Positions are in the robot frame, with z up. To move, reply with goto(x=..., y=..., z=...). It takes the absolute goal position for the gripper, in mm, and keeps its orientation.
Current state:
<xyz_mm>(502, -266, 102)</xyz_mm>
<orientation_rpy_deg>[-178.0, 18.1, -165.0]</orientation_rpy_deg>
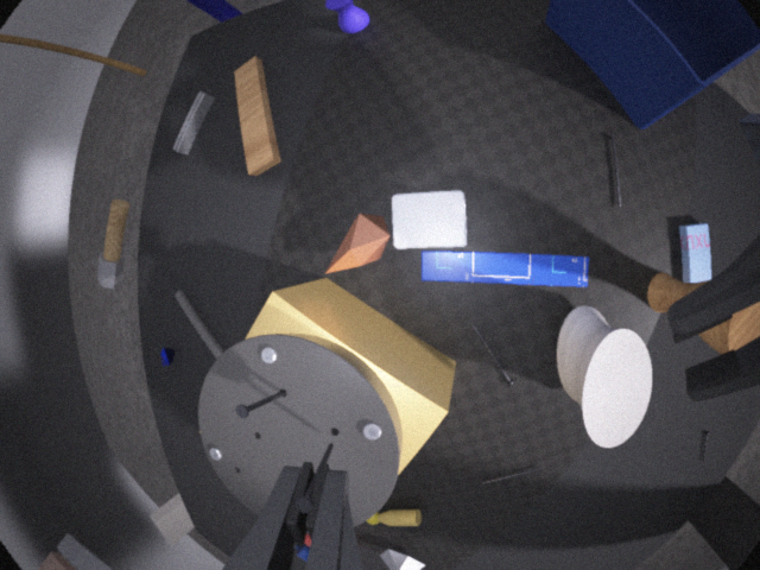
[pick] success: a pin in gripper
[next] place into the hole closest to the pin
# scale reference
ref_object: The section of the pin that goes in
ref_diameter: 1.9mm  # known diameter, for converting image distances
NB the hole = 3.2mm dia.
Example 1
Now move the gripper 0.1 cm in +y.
goto(x=502, y=-265, z=102)
